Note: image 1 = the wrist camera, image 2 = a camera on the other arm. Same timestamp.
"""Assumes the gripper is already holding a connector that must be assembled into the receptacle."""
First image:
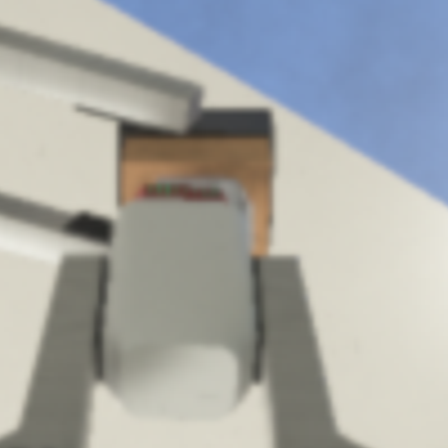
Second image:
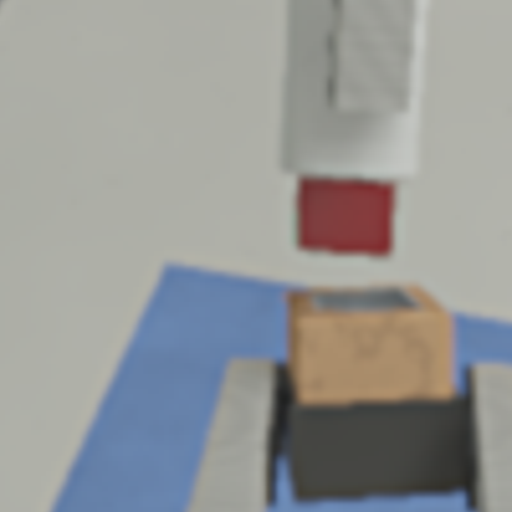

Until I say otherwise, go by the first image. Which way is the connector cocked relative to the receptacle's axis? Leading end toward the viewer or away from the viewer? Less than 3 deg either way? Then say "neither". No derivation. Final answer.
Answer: toward
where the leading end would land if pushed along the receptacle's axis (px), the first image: (180, 197)
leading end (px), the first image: (180, 215)

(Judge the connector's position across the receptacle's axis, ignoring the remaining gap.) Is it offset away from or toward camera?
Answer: Toward

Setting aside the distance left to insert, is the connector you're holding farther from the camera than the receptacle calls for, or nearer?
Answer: Nearer
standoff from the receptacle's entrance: 7.7 mm
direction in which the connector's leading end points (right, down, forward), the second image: [-0.06, 0.98, 0.20]

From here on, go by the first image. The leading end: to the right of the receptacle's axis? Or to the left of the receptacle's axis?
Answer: left

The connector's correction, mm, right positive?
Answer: 2.8 mm
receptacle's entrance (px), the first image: (196, 214)
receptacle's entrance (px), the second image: (363, 299)
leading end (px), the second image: (340, 247)
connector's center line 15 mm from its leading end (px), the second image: (346, 134)
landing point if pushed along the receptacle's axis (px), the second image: (341, 304)
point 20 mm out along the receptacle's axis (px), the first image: (199, 266)

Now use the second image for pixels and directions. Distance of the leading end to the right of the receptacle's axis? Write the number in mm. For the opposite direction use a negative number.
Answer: -3.0

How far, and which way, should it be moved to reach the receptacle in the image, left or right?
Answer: 3.0 mm right
